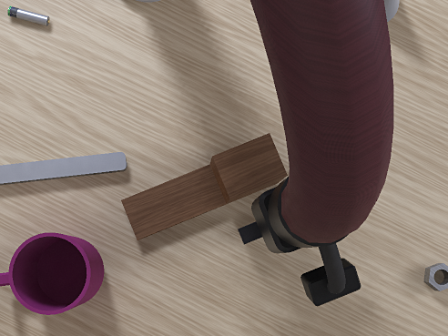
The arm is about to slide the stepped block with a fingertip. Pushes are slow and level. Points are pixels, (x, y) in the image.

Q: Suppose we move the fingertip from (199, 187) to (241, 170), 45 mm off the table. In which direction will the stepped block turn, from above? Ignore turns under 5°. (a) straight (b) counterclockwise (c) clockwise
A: a

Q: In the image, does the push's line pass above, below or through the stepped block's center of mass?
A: Through it

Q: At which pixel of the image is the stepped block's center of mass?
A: (227, 178)

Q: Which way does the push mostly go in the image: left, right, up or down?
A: right
